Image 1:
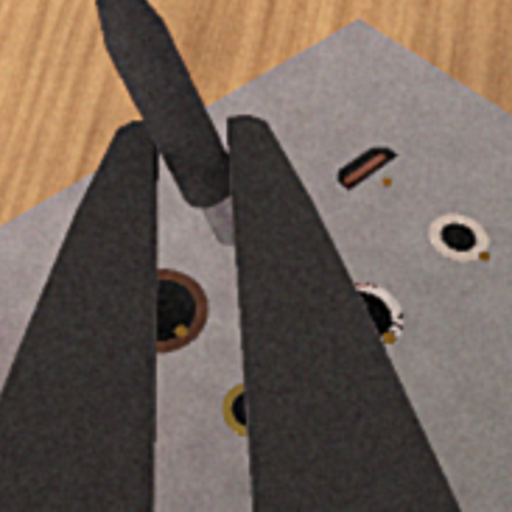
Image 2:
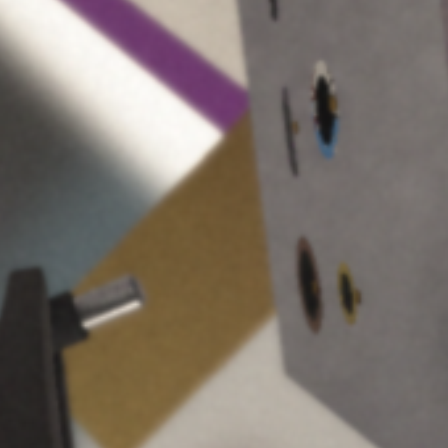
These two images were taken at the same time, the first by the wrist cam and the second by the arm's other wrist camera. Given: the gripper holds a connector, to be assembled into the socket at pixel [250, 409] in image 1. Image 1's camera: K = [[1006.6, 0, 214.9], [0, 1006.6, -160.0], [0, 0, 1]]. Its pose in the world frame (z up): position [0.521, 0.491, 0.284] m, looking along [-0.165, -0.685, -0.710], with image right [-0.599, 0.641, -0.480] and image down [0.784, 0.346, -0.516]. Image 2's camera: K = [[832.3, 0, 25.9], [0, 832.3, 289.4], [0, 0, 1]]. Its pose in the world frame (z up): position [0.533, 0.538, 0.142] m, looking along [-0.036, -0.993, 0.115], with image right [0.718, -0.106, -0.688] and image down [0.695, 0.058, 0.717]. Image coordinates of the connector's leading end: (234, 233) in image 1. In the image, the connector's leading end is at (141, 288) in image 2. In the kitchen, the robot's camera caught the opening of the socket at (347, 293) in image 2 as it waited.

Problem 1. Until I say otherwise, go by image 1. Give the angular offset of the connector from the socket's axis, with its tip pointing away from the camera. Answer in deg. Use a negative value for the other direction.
2
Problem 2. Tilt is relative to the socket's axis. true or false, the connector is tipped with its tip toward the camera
false
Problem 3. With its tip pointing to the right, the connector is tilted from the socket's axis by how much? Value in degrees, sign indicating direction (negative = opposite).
19
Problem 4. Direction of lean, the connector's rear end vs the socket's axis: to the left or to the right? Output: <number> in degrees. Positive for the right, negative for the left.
-19
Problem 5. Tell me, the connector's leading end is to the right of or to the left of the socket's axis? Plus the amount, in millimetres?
Left, 2.7 mm
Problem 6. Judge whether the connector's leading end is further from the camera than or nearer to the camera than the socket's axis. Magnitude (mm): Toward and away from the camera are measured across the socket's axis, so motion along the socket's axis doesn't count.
Further, 9.1 mm
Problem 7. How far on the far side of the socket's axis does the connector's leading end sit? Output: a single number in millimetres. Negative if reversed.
9.1
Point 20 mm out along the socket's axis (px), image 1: (251, 322)
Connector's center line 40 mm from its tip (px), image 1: (136, 37)
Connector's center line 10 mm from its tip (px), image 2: (83, 312)
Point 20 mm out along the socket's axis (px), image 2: (202, 312)
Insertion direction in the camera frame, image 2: [0.98, -0.13, -0.11]
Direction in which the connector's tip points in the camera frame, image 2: [0.87, -0.38, -0.31]
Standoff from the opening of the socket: 27.9 mm
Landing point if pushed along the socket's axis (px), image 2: (327, 263)
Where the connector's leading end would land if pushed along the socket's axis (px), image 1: (234, 355)
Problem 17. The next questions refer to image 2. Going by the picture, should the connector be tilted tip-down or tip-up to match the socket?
tip-down
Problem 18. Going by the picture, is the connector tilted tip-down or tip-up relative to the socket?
tip-up
